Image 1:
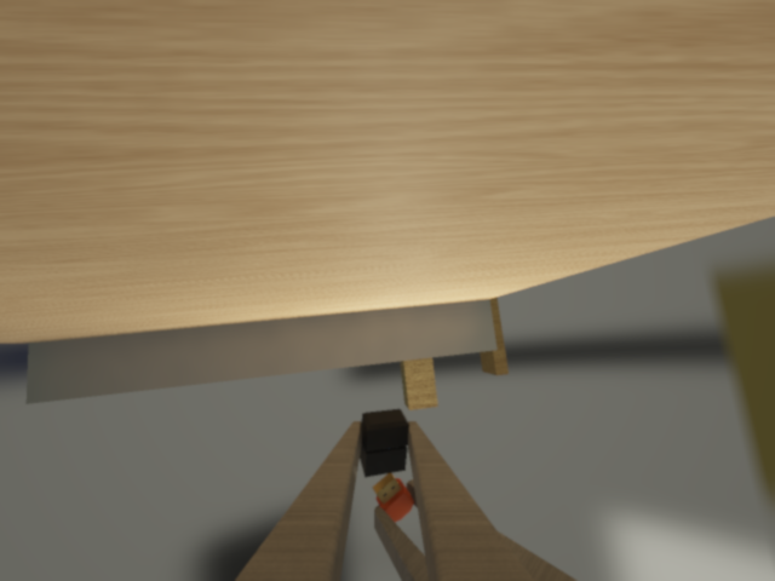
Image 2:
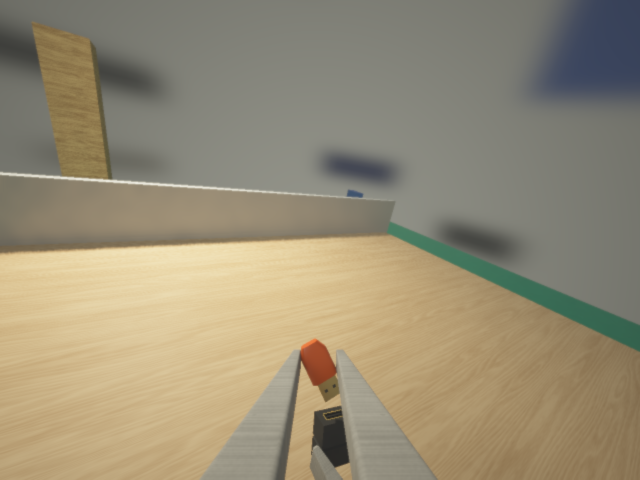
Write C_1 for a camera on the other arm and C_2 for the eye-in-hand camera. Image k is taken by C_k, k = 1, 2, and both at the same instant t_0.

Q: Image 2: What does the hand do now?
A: Tilt the held part's rear end 30 degrees right and 4 degrees away from the camera, pivoting on its tip. Turn it 13 degrees counterclockwise, as seen from its rear end. Move the held part 1 mm right and 1 mm away from the camera. Then push it straight in.
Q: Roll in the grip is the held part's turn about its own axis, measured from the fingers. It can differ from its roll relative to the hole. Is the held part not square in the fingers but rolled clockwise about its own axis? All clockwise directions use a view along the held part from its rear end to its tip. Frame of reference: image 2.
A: No
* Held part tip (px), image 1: [383, 482]
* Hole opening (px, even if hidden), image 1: [381, 463]
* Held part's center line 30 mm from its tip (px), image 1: [400, 507]
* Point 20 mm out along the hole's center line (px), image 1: [379, 496]
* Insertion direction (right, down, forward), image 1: [0.07, -0.97, -0.23]
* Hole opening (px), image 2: [334, 414]
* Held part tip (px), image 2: [333, 395]
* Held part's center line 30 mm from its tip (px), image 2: [311, 349]
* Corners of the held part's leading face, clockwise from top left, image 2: [323, 398], [341, 388], [343, 391], [325, 402]
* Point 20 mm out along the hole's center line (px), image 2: [336, 380]
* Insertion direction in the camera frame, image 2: [-0.08, 1.00, -0.02]
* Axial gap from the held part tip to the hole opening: 12 mm
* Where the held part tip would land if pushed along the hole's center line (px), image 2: [332, 415]
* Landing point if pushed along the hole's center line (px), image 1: [384, 463]
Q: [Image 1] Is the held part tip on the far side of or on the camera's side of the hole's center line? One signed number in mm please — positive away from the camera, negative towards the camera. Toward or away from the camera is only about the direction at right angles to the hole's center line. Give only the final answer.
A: 1
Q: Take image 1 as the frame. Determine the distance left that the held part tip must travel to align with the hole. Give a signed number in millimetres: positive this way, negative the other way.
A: 1
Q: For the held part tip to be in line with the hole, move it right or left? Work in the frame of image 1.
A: Left
